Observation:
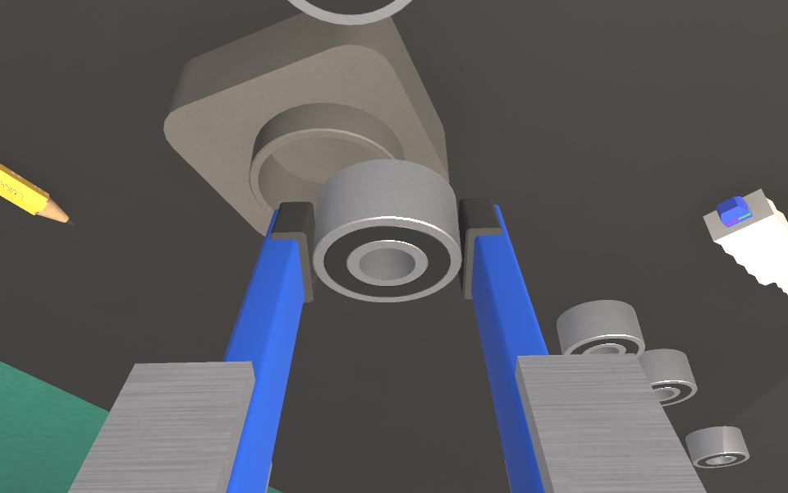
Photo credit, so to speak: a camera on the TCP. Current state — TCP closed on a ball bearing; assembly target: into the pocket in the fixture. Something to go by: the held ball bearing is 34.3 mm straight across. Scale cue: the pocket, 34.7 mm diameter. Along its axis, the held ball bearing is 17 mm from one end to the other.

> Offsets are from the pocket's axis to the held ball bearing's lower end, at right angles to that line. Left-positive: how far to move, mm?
14.8 mm
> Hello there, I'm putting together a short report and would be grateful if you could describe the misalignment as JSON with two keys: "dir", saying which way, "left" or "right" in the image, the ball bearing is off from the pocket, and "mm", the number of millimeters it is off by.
{"dir": "right", "mm": 14.8}
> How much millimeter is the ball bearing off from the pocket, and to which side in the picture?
14.8 mm to the right
